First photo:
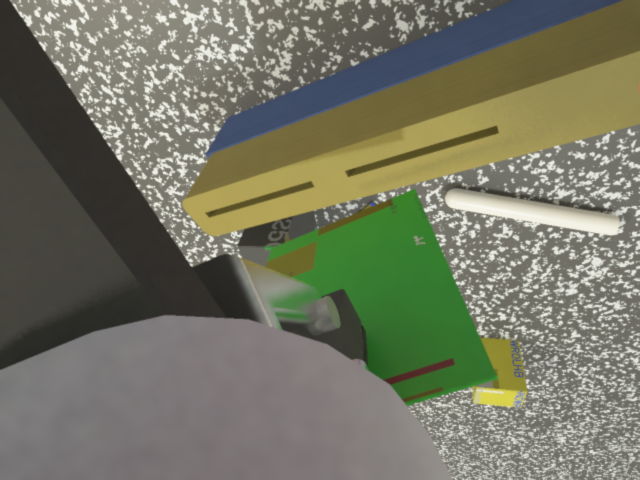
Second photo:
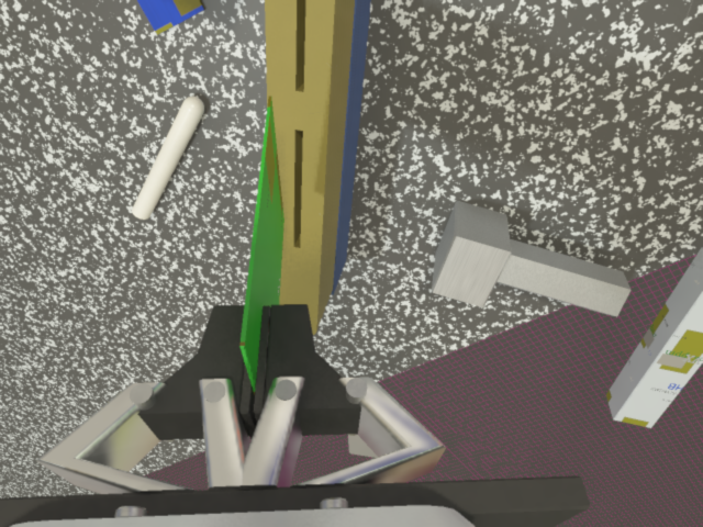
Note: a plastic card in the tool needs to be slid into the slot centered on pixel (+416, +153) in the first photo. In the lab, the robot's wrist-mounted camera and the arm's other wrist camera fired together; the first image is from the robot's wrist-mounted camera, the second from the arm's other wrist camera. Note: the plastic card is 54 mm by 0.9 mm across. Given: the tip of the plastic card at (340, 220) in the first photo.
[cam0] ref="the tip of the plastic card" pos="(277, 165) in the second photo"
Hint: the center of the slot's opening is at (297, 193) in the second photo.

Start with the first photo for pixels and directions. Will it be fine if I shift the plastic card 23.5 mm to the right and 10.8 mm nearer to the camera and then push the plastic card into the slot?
No. Tilt the plastic card's tail end 6° to the left and 20° further from the camera, pivoting on its leading end. Then make that move, and push it straight in.
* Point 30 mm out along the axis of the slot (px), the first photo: (414, 207)
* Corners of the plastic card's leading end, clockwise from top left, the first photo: (274, 246), (410, 189), (411, 192), (276, 248)
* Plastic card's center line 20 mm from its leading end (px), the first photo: (339, 246)
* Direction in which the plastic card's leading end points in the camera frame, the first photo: [0.06, -0.43, 0.90]
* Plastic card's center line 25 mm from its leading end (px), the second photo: (273, 216)
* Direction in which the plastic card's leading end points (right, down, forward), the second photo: [-0.05, -0.78, 0.62]
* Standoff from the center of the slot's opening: 28.6 mm
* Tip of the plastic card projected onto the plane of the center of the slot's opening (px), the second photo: (300, 136)
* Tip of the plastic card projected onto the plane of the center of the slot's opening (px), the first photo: (350, 170)
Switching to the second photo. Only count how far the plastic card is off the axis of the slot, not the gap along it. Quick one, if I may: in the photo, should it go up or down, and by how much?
Down, 25.7 mm
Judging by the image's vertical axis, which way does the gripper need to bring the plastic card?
Down
